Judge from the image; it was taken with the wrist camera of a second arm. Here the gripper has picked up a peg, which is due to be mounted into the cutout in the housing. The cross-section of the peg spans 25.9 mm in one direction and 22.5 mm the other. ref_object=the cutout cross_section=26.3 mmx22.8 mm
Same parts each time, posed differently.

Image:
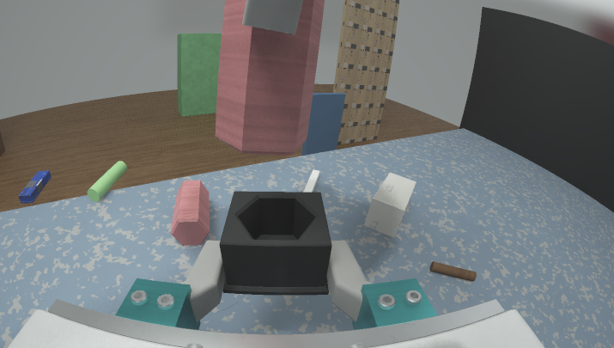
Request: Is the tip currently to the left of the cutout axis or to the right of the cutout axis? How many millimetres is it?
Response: 4 mm left

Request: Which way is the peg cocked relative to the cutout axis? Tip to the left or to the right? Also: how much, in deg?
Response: 6° left

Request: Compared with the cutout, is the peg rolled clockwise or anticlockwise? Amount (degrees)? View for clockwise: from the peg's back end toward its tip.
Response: 12° anticlockwise

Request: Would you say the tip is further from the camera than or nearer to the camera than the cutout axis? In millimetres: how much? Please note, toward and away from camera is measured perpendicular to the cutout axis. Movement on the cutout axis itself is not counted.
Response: 2 mm nearer

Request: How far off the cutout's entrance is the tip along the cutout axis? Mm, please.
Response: 27 mm

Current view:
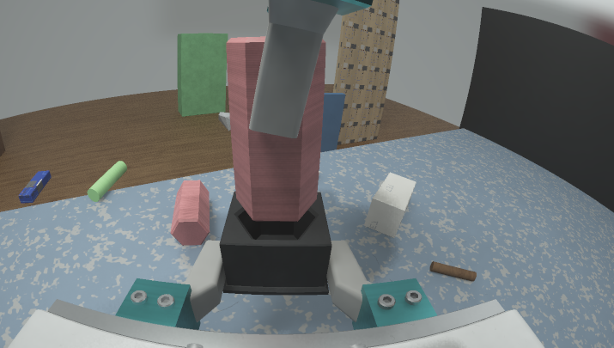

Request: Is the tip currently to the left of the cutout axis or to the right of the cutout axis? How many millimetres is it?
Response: 0 mm

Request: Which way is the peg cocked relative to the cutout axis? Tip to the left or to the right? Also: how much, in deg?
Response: 0°

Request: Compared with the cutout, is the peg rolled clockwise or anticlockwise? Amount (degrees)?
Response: 0°

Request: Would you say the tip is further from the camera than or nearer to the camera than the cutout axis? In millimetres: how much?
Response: 0 mm

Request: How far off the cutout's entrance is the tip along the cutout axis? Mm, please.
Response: 5 mm

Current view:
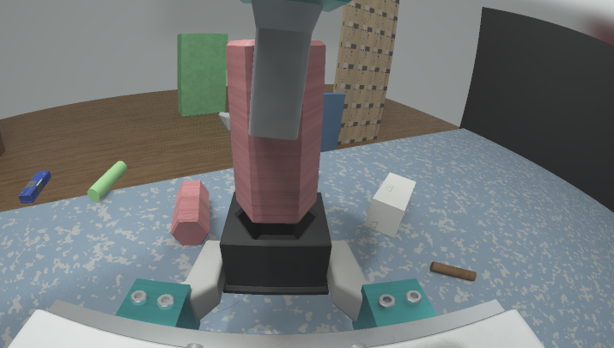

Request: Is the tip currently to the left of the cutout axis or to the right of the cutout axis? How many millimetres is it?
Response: 0 mm

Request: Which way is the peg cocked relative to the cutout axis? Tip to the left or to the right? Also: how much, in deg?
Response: 0°

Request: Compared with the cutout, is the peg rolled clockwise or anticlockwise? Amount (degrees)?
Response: 0°

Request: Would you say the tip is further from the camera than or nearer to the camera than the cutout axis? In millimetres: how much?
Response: 0 mm

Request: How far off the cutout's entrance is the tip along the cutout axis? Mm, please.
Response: 4 mm

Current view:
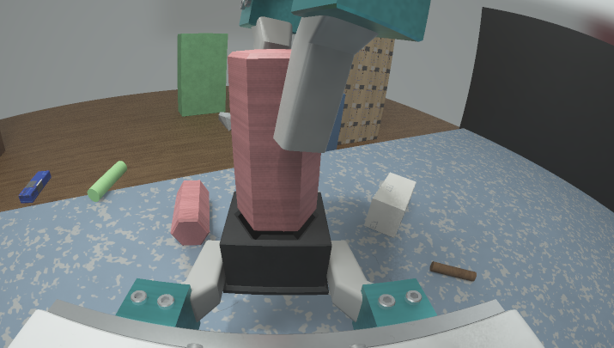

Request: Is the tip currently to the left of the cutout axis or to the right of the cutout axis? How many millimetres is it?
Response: 0 mm

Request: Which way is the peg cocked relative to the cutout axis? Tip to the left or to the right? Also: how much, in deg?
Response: 0°

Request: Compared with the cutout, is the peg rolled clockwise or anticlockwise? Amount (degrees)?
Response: 0°

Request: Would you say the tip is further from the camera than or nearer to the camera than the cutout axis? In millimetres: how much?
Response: 0 mm

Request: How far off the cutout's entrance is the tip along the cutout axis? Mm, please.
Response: 1 mm

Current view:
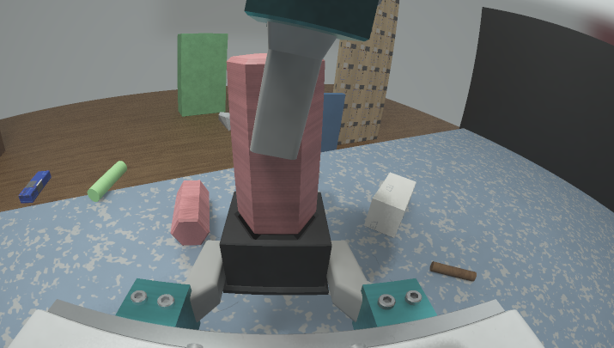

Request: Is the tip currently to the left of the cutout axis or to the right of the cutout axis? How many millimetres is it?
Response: 0 mm

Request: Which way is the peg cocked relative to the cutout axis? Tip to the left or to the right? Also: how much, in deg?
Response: 0°

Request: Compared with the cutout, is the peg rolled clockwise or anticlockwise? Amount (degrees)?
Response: 0°

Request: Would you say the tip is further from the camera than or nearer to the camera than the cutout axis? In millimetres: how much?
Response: 0 mm

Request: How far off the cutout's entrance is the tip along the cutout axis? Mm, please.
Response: 0 mm

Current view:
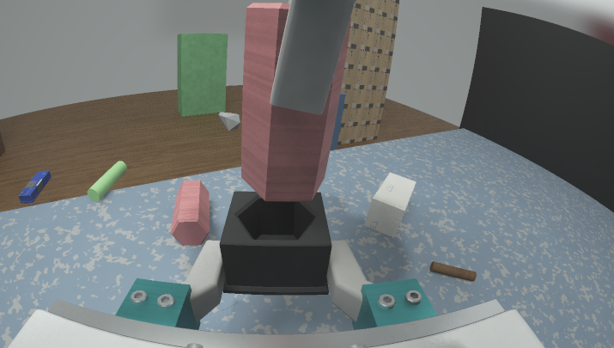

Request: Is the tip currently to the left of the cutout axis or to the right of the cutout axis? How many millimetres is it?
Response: 2 mm right

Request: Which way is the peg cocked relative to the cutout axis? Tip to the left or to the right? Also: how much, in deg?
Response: 5° left

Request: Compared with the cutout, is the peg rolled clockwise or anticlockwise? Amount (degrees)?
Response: 7° anticlockwise

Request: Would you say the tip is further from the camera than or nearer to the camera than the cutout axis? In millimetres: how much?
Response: 0 mm

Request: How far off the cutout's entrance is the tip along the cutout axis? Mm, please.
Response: 13 mm

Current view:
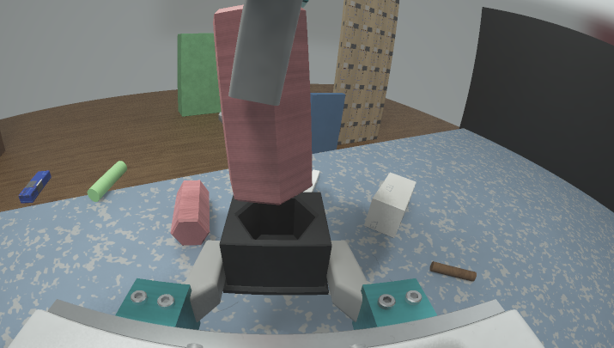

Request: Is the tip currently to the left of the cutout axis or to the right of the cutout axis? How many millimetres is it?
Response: 2 mm left

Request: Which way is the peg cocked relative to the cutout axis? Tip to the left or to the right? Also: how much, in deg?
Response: 3° right

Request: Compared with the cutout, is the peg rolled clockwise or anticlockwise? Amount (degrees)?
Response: 14° clockwise

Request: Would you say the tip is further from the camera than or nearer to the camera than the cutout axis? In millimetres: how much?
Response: 2 mm nearer

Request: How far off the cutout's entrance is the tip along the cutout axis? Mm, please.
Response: 13 mm

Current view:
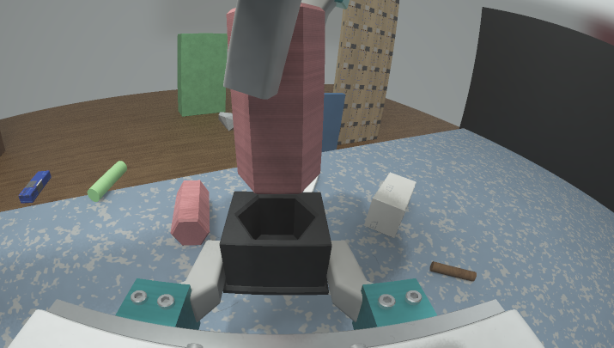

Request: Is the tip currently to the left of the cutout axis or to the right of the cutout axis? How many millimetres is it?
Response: 1 mm right

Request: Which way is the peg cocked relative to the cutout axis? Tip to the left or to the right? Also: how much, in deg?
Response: 1° right

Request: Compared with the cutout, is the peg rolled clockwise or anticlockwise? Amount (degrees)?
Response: 1° clockwise

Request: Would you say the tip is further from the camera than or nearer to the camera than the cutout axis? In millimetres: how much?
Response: 2 mm further

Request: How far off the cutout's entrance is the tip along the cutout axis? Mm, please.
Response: 13 mm
